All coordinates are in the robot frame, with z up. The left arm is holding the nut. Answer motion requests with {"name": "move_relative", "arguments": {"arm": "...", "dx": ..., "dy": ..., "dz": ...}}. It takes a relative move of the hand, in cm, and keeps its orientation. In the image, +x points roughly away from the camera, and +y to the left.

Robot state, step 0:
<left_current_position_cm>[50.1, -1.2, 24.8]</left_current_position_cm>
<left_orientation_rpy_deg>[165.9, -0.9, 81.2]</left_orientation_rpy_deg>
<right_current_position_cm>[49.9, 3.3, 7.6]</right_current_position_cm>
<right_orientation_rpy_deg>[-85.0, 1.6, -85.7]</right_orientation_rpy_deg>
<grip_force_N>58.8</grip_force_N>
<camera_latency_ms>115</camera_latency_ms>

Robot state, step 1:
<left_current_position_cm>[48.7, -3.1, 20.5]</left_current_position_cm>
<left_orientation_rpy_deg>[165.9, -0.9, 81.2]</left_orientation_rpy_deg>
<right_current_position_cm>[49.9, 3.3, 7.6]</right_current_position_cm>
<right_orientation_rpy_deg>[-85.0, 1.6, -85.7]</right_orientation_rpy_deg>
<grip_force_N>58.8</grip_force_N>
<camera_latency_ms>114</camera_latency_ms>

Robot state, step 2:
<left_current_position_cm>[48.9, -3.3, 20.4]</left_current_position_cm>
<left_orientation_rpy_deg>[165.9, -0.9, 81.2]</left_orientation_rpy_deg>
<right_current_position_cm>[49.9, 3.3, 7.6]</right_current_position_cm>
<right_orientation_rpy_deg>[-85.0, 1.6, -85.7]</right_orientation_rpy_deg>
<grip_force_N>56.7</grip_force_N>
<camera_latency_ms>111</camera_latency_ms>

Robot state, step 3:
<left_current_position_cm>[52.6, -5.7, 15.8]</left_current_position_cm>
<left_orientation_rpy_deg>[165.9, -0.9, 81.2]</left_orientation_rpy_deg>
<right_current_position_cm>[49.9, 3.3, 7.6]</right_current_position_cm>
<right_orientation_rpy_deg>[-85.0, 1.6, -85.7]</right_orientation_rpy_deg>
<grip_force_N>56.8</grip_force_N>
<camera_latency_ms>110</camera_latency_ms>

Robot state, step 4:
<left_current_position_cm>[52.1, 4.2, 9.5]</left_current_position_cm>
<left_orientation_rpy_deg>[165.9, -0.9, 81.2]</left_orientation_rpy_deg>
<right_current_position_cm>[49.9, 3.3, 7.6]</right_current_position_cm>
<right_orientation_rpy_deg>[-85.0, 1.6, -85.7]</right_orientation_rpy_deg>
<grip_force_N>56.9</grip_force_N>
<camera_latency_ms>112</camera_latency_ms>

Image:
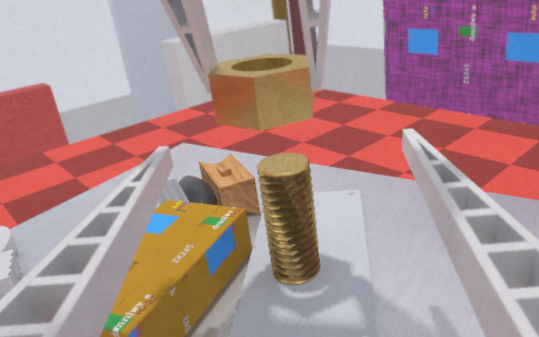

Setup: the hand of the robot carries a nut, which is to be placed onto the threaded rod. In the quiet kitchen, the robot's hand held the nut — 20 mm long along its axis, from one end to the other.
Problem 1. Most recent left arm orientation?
[165.9, -0.9, 81.2]

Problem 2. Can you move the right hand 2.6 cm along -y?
{"name": "move_relative", "arguments": {"arm": "right", "dx": 0.0, "dy": -2.6, "dz": 0.0}}
